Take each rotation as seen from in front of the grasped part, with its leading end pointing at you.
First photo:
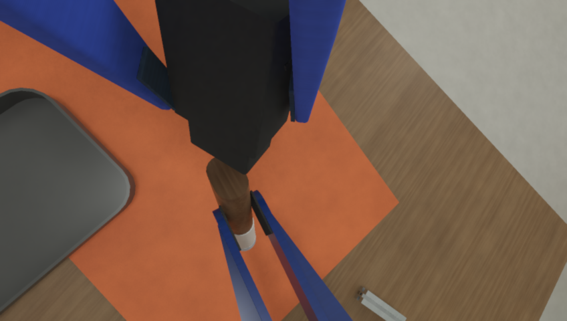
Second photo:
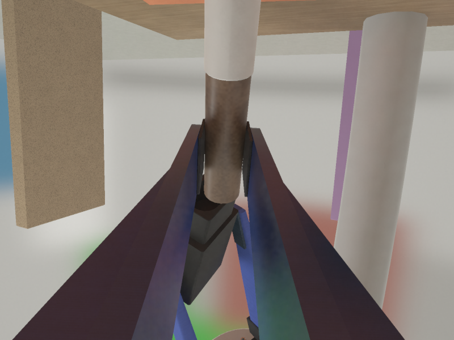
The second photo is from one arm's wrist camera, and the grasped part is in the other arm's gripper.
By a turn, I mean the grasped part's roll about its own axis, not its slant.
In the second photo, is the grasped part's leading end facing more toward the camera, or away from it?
toward
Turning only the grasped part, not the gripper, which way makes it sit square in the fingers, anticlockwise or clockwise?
clockwise
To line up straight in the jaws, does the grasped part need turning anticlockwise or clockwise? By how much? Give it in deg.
23° clockwise
